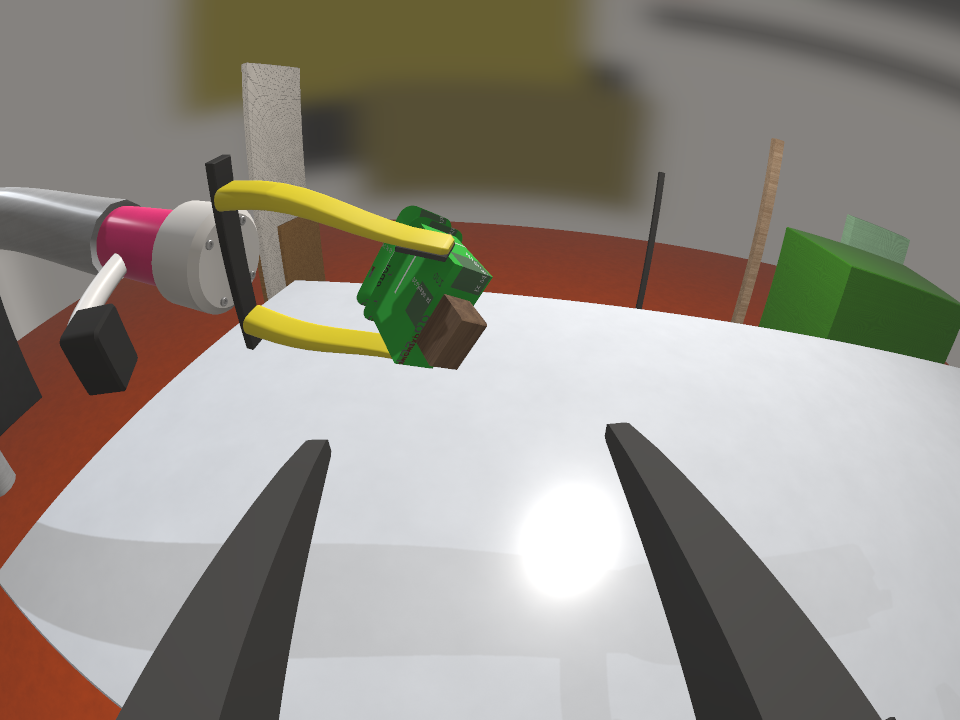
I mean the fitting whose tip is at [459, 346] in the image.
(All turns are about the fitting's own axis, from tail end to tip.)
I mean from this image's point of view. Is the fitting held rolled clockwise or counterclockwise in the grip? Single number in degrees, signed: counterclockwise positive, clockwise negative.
-27
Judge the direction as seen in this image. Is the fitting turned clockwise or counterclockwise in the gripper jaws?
clockwise
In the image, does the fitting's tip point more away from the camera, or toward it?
toward
